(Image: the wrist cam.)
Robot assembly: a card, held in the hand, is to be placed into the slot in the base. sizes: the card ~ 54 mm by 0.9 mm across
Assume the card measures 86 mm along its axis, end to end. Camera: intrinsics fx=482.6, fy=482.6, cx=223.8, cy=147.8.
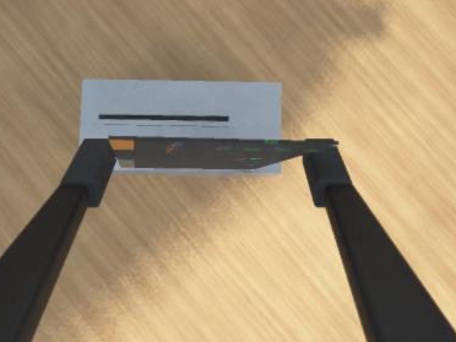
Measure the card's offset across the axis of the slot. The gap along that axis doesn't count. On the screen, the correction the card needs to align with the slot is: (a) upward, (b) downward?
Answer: (a) upward

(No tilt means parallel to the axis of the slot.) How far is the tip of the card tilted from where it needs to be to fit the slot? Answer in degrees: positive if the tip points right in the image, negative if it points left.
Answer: -10°

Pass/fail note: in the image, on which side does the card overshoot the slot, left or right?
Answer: Right
